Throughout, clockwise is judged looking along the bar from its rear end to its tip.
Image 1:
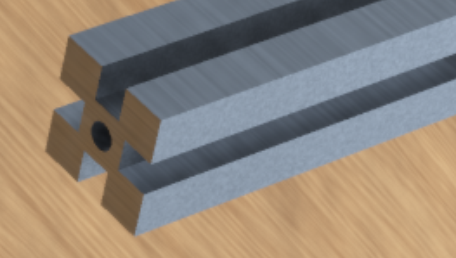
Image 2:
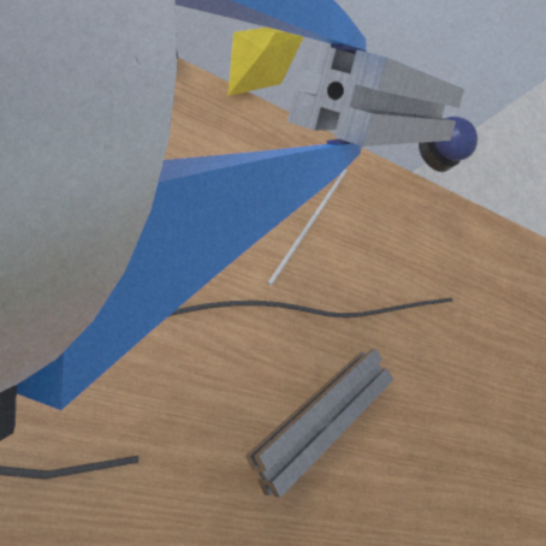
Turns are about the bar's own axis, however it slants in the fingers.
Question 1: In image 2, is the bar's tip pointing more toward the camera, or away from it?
away
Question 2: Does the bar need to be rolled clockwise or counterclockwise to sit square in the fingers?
counterclockwise
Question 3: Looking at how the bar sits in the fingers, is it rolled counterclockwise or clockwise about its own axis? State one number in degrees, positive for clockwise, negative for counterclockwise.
12.2
